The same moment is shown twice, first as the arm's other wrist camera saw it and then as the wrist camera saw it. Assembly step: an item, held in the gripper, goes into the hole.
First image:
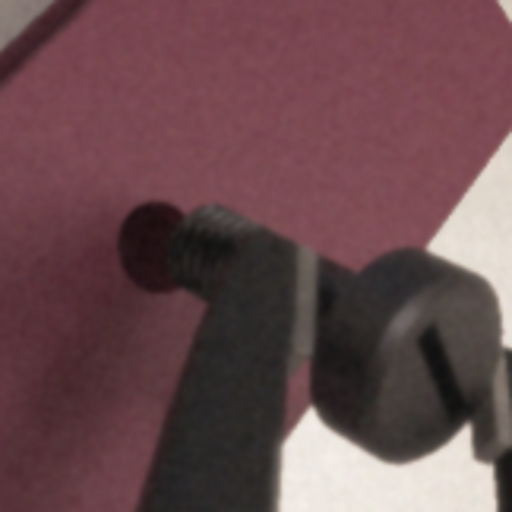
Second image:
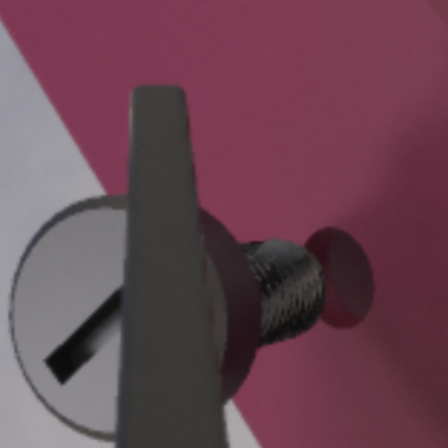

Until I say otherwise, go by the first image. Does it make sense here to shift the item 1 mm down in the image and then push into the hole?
Not yet. That move goes the wrong way. Tilt the item's back end 25° up in the image and 6° towards the camera, pivoting on its tip. Shift the item 1 mm up in the image. Then push it straight in.
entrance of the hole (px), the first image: (159, 247)
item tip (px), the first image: (201, 246)
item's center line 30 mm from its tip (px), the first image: (409, 357)
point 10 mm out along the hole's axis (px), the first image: (208, 240)
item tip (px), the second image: (281, 289)
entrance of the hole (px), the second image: (335, 278)
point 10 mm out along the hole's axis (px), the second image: (261, 297)
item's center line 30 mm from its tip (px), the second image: (132, 316)
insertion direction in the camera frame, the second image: [0.79, -0.19, 0.58]
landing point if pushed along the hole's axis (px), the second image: (339, 274)
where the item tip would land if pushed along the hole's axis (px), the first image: (163, 252)
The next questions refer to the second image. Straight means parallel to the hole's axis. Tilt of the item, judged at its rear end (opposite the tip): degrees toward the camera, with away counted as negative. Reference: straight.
25°
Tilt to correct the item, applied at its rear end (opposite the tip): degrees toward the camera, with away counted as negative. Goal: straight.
-25°
